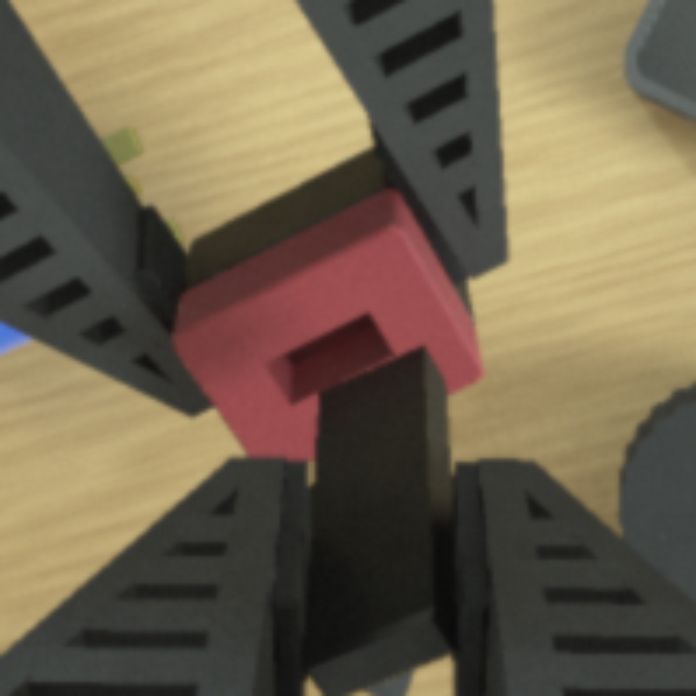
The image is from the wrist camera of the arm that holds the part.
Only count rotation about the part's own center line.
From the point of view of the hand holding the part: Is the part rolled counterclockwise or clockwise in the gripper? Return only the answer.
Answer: counterclockwise
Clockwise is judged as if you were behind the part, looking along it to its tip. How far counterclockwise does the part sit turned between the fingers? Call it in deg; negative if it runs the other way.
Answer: 29
